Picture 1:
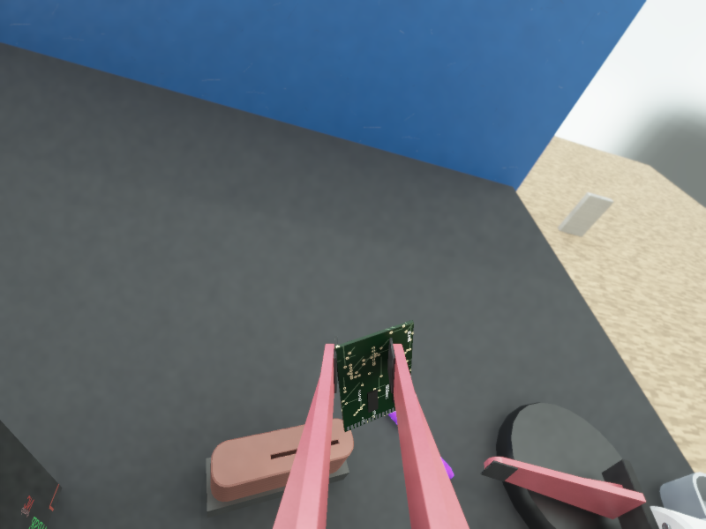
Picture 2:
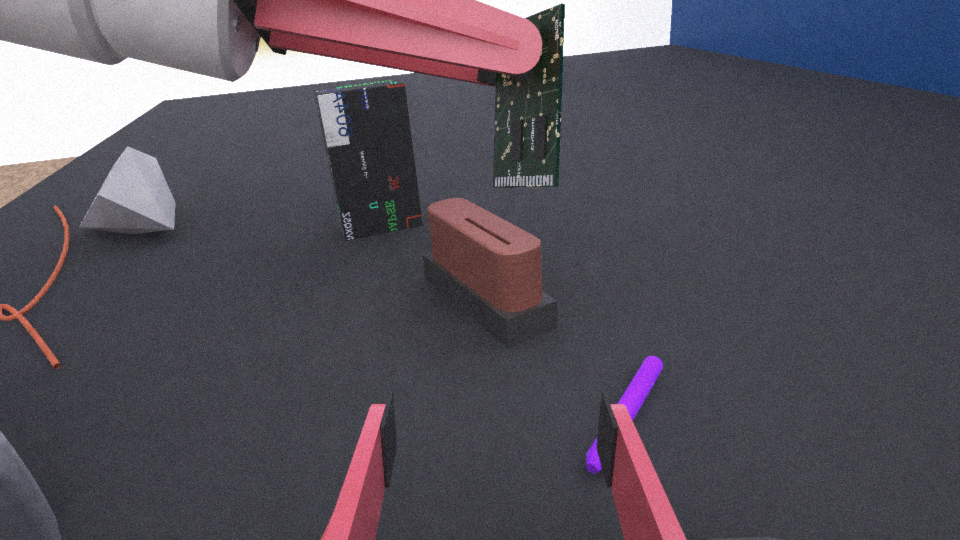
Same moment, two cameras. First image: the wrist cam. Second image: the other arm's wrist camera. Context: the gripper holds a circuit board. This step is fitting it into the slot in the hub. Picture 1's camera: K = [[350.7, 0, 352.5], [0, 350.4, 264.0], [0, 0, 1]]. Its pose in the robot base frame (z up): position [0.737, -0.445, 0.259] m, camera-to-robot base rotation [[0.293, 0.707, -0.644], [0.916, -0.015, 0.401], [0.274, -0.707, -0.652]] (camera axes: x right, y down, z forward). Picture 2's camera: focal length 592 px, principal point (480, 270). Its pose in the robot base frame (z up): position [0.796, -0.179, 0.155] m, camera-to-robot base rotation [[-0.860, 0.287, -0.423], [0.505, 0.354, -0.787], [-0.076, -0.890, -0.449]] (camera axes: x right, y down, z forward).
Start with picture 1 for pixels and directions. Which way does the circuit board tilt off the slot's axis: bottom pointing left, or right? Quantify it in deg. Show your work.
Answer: Bottom at (377, 417)
50 mm back along its center line: (375, 352)
If it were straight, that would be at (413, 369)
The difference has a component of 33.6 px left
At about 2.11 px/mm, that's 33.6 / 2.11 = 15.9 mm
Its upper end leans asin(15.9 / 50) = 19° that way, so its bottom points right
Answer: right, 19°

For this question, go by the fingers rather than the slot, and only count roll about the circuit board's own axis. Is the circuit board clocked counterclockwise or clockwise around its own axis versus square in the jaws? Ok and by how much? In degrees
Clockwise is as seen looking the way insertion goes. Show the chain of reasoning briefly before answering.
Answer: Across its bottom, its midline runs from (344, 431) to (408, 404)
Square in the fingers, that would run from (342, 418) to (412, 416)
So it's rolled about 23° counterclockwise
Answer: counterclockwise, 23°

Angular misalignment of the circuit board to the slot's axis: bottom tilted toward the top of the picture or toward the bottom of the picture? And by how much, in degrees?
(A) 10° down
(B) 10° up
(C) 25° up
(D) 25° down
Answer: A

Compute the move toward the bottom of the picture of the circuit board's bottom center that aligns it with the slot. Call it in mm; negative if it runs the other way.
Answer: 9.1

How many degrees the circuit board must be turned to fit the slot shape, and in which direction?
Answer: 4° clockwise

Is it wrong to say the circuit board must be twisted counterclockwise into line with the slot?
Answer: Yes
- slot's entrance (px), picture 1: (306, 448)
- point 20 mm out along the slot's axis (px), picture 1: (313, 434)
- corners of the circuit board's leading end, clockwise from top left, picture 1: (343, 429), (407, 403), (409, 405), (344, 432)
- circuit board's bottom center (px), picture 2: (523, 187)
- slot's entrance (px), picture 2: (486, 229)
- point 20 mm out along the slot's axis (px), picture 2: (482, 187)
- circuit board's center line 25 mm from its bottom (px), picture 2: (525, 119)
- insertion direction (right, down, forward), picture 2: [0.08, 0.89, 0.45]
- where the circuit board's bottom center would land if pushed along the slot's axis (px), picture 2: (526, 256)
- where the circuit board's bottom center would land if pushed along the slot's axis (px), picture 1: (361, 438)
